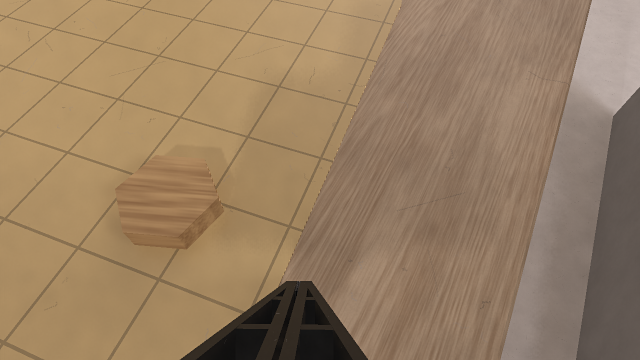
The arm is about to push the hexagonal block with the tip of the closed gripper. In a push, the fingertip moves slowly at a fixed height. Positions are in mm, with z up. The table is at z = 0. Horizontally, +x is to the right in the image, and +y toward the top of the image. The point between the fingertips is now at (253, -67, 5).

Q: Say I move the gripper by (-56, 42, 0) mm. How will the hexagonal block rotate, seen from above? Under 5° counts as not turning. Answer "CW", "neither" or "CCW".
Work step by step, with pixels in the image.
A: The push goes from (299, 300) to (185, 213).
In the image, it goes mostly left.
The center of mass is at (170, 200).
The push's line passes through the center of mass.
Pushing left, through the center of mass, slides it with almost no turn.
Answer: neither

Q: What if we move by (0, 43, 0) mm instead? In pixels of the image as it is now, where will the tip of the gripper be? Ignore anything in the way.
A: (301, 211)
